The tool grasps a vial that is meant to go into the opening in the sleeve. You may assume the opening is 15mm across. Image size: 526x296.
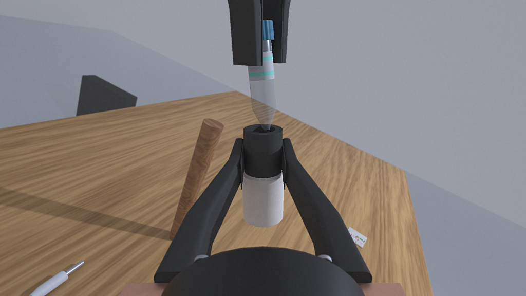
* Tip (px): (266, 129)
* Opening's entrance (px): (262, 129)
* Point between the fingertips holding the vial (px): (260, 63)
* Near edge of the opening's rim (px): (262, 132)
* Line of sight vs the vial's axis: 77 degrees
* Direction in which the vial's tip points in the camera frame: [0.10, 0.96, 0.28]
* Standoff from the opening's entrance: 1.1 mm
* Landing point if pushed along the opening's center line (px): (266, 131)
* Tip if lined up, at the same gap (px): (262, 127)
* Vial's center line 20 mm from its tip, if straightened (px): (266, 94)

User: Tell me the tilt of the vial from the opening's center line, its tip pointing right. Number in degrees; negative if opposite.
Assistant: +5

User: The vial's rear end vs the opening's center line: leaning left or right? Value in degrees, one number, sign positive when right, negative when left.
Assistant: -5

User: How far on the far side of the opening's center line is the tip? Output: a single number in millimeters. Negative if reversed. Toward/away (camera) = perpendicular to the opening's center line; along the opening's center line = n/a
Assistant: -4.6

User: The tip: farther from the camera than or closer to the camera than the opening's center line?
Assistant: Closer
